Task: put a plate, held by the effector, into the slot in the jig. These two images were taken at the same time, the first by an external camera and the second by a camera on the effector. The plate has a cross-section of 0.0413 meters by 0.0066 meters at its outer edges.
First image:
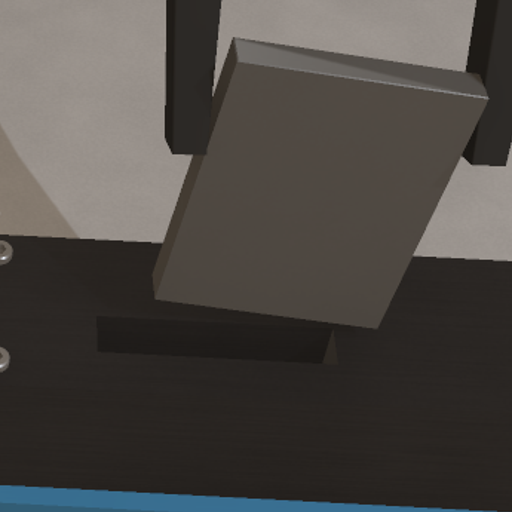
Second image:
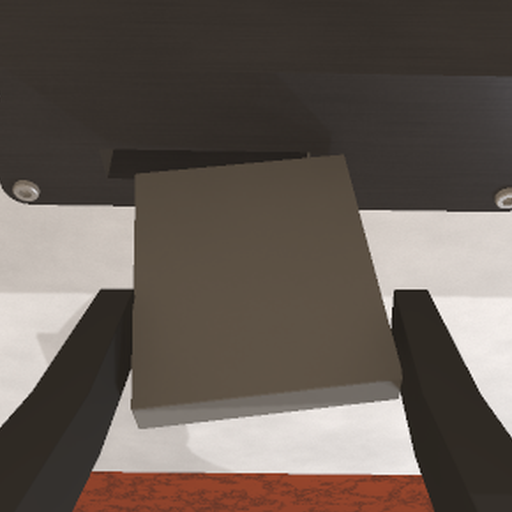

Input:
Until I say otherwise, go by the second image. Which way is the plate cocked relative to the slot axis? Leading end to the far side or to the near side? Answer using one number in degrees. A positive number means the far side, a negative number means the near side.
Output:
5.1
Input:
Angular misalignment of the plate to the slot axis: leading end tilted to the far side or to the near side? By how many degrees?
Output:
far side, 5.1°
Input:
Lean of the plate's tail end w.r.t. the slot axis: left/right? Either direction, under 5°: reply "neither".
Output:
right
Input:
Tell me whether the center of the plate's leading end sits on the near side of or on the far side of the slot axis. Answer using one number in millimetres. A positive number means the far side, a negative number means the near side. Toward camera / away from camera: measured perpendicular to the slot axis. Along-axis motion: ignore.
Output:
-5
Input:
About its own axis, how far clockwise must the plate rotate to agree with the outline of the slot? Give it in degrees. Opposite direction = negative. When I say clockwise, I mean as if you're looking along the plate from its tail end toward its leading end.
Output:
1.3
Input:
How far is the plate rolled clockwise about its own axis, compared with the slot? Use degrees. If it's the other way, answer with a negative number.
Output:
-1.3
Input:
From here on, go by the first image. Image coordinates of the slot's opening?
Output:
(216,340)
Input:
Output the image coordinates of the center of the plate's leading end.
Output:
(264,302)
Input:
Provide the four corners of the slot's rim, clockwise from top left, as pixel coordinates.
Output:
(96,315), (333,328), (338,364), (97,351)
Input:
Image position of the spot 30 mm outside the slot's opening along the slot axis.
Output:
(243,221)
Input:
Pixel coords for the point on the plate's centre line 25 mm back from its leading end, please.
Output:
(307,196)
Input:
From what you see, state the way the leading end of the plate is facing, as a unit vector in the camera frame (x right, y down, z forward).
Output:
[-0.16, 0.69, 0.71]
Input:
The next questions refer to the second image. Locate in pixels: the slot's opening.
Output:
(206,165)
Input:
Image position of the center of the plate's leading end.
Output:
(241,175)
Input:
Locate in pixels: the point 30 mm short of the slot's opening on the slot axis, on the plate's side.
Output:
(194,283)
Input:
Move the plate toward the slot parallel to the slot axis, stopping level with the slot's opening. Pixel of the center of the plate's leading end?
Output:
(243,152)
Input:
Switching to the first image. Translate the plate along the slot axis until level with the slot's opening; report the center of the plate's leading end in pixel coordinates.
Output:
(258,326)
